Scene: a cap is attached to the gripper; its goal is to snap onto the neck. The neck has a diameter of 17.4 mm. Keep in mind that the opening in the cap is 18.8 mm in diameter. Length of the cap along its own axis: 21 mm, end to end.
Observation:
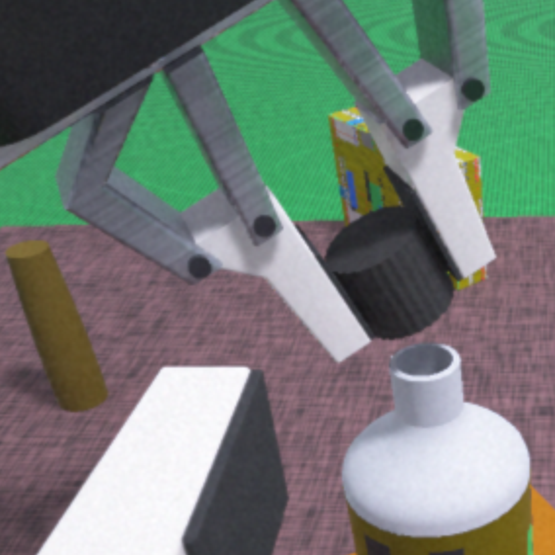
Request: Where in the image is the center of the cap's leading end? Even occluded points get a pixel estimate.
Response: [410, 305]

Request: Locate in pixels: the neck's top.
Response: [424, 360]

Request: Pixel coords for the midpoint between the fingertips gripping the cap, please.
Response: [403, 294]

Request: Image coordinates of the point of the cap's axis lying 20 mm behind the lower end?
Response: [371, 241]

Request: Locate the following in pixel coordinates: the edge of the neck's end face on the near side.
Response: [426, 379]

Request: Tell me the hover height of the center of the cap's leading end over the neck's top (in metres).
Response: 0.0133 m

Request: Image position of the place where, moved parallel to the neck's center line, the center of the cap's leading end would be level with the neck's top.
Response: [416, 353]

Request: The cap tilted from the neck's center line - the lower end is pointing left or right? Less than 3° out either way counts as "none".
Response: right

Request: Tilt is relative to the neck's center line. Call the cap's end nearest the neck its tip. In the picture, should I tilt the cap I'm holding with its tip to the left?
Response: Yes

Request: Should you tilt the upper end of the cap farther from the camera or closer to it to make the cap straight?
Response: farther

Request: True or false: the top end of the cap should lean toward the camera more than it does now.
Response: False

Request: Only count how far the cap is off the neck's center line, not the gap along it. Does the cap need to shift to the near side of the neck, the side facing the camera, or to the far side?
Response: near

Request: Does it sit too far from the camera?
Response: Yes.

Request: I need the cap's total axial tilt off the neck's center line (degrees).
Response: 22°
